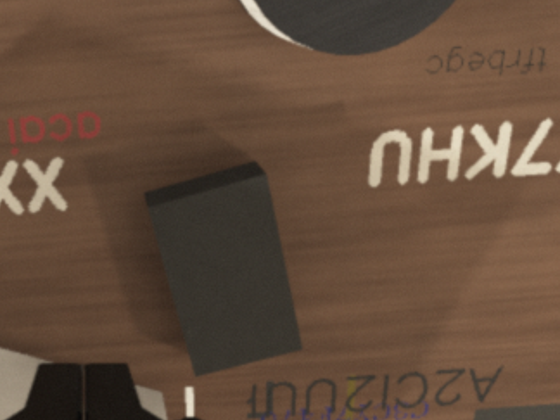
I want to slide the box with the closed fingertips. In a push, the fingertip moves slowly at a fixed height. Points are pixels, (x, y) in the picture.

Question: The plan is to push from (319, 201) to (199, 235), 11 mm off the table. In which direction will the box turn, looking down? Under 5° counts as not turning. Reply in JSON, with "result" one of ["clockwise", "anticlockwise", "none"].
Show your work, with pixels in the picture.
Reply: In the picture, it goes mostly left.
The center of mass is at (224, 272).
The push's line passes above the center of mass.
Pushing left, above the center of mass, turns it counterclockwise.
Answer: {"result": "anticlockwise"}
